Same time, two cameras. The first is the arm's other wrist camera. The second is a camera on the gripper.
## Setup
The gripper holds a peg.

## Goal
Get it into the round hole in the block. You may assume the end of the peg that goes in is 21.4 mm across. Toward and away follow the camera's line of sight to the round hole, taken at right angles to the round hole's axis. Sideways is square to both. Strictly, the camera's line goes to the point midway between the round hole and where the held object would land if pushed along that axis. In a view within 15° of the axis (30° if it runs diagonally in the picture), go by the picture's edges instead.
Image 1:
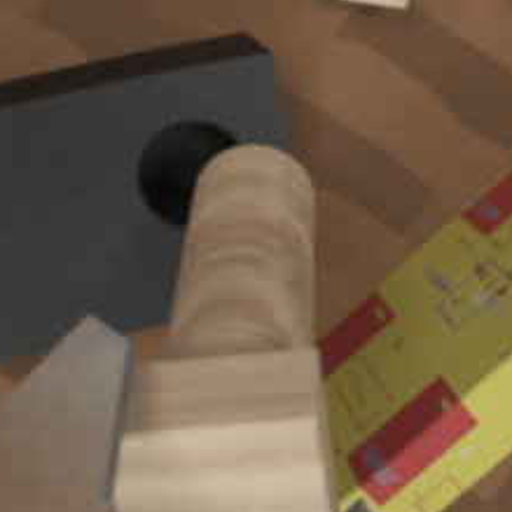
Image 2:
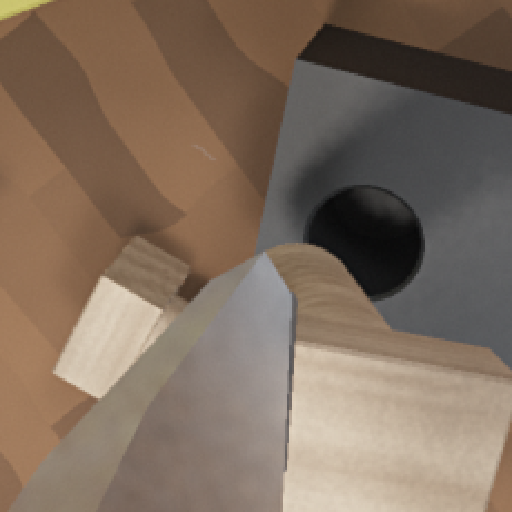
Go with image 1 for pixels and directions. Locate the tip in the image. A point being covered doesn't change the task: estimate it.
[255, 193]

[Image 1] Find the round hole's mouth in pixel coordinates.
[194, 175]

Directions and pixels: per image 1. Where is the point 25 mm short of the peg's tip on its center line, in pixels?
[247, 264]

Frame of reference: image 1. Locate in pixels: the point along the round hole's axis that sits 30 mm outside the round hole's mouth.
[212, 213]

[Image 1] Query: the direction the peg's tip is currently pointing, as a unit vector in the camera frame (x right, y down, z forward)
[0.09, -0.63, 0.77]

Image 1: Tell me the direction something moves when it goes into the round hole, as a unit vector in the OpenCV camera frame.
[-0.11, -0.43, 0.90]

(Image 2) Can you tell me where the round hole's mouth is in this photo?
[363, 244]

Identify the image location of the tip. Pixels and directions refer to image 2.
[293, 302]

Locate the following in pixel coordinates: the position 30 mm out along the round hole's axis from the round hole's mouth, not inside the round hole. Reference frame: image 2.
[343, 301]

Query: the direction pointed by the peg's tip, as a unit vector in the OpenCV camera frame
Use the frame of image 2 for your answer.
[-0.13, -0.32, 0.94]

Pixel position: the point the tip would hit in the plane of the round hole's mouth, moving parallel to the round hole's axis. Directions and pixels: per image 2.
[319, 244]

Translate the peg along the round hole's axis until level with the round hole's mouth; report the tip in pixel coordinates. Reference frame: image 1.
[231, 157]

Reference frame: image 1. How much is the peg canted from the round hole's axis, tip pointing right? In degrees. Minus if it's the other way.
11

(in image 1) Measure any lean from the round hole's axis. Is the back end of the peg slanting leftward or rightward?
It slants leftward.

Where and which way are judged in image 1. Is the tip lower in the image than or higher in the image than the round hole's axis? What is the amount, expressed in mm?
4 mm higher

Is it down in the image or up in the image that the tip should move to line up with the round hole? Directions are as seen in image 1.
down

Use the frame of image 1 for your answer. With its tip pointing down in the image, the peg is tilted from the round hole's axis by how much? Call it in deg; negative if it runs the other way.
-14

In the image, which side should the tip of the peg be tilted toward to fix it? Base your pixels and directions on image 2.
Right

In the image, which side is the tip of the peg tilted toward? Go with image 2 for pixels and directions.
Left
